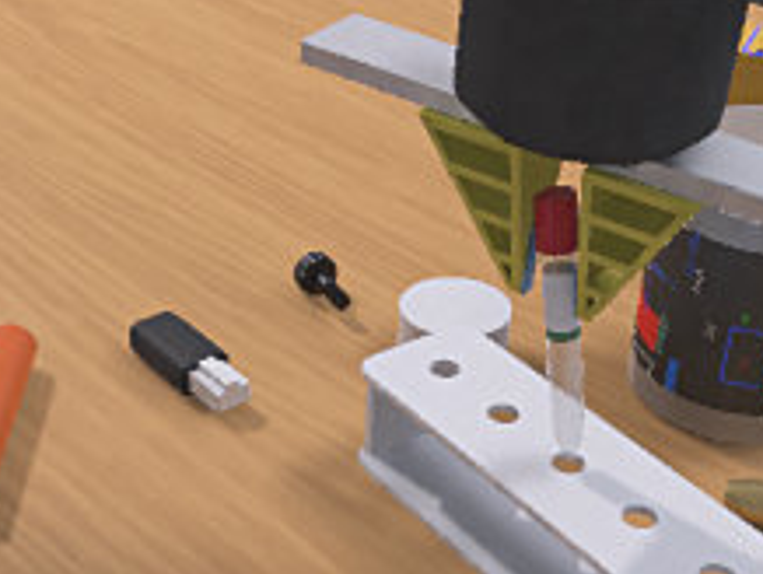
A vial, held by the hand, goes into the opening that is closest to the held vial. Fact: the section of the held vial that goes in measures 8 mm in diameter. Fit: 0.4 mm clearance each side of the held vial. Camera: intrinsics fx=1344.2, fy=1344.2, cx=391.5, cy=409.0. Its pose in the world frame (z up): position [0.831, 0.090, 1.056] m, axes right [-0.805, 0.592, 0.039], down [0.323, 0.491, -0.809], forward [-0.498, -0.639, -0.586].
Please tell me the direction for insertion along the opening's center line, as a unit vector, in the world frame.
[0.00, 0.00, -1.00]

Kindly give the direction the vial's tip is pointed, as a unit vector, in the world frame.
[-0.06, 0.18, -0.98]

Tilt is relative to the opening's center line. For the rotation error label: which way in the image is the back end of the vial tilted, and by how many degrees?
Left, 10°

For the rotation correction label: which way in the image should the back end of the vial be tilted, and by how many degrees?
Right, 10°

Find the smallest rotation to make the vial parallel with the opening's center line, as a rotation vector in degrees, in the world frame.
[-10, -3, 0]

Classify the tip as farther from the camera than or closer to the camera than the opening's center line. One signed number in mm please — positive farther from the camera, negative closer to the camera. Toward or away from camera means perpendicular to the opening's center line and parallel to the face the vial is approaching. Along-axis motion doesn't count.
-0.6

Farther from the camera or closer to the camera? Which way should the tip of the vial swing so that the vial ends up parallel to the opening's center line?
farther

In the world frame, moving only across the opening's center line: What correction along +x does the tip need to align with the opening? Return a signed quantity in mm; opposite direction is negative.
-0.2
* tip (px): [570, 458]
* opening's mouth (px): [568, 462]
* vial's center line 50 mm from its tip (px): [559, 273]
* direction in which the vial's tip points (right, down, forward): [0.11, 0.86, 0.49]
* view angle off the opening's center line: 53 degrees
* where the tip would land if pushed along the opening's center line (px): [569, 464]
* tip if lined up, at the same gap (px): [569, 456]
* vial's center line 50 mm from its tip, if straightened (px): [596, 283]
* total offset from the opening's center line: 0.7 mm
